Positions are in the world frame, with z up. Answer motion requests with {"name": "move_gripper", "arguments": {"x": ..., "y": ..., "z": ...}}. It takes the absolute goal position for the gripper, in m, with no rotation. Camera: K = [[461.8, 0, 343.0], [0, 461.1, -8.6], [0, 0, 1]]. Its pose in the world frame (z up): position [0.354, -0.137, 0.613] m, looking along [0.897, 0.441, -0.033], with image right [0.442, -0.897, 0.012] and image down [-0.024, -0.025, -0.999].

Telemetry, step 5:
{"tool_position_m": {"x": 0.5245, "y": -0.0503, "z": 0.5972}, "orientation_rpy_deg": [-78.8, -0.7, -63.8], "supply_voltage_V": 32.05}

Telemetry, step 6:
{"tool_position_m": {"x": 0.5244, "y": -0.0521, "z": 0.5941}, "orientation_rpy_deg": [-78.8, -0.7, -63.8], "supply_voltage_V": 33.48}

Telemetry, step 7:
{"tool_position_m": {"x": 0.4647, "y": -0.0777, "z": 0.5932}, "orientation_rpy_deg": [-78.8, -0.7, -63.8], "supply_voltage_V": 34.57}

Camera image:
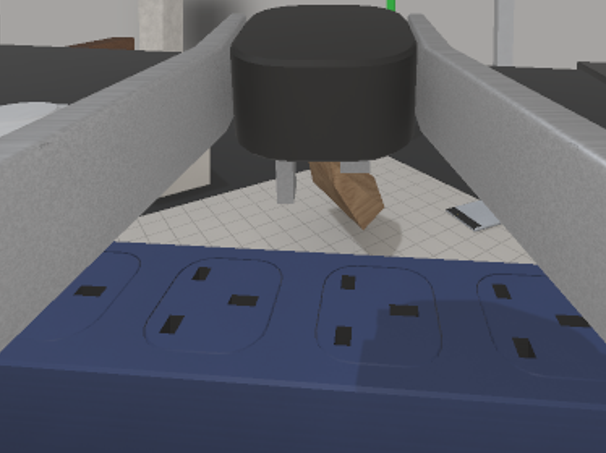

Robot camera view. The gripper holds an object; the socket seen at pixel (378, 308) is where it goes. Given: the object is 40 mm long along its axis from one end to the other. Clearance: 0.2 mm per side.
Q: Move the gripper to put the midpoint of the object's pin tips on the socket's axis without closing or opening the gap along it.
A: {"name": "move_gripper", "arguments": {"x": 0.4799, "y": -0.0871, "z": 0.5932}}
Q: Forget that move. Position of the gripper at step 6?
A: {"x": 0.5244, "y": -0.0521, "z": 0.5941}
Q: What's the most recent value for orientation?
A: [-78.8, -0.7, -63.8]
